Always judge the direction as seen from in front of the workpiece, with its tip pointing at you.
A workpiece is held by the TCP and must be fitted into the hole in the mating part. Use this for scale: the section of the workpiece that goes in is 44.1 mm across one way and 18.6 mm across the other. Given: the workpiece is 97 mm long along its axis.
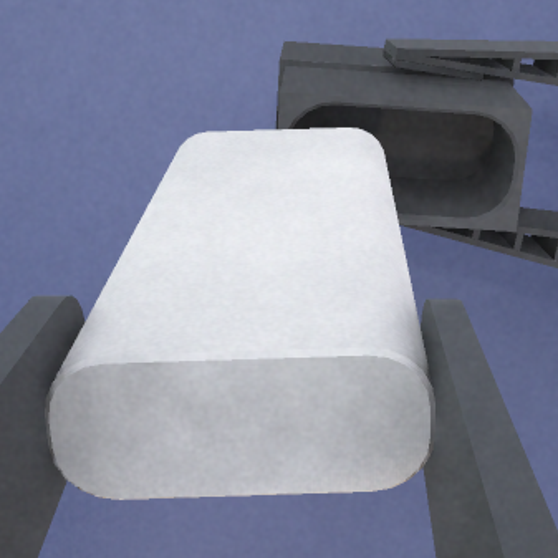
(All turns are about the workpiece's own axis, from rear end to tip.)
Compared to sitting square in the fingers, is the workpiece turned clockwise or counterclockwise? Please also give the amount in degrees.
2.6° clockwise
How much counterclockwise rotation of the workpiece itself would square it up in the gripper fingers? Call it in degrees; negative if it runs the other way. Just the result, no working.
2.6
